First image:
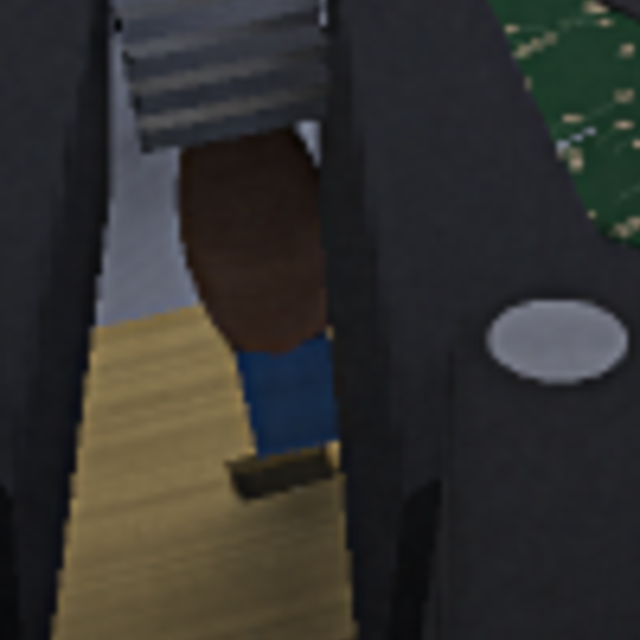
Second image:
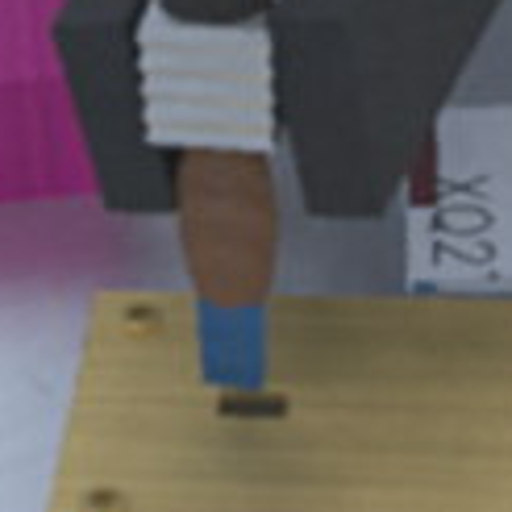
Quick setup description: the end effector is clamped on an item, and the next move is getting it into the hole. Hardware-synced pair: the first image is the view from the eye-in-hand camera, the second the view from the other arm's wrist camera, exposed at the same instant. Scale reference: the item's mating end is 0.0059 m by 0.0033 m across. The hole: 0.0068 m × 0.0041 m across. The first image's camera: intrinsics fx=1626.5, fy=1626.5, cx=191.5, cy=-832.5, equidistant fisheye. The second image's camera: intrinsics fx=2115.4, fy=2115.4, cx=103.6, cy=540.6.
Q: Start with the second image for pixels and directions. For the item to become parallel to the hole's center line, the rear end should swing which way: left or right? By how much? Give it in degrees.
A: 0°
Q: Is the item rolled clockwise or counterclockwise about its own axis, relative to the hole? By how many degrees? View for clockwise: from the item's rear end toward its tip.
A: clockwise, 6°
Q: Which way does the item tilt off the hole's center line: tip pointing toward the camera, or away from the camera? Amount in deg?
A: 0°
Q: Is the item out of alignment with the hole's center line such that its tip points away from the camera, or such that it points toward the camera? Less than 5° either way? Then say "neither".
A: neither
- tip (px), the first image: [297, 434]
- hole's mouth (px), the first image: [282, 469]
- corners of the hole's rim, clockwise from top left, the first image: [226, 463], [322, 437], [339, 474], [240, 501]
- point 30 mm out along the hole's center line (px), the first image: [212, 136]
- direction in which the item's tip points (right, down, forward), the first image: [0.16, 0.99, 0.00]
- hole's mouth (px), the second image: [252, 402]
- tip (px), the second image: [235, 377]
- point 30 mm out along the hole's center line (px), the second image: [240, 142]
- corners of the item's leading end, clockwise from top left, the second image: [209, 363], [269, 369], [262, 391], [202, 385]
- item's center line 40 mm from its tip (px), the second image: [216, 9]
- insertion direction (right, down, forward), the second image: [0.08, 0.71, 0.70]
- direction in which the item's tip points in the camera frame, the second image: [0.08, 0.71, 0.70]
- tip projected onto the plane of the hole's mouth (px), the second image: [237, 401]
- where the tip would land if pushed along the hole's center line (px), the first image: [303, 463]
